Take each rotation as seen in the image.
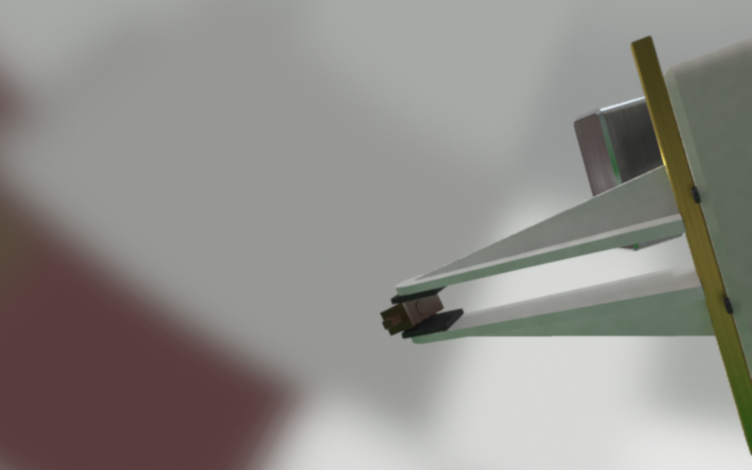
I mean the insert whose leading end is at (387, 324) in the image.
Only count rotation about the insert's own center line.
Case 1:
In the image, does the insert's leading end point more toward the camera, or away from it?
toward
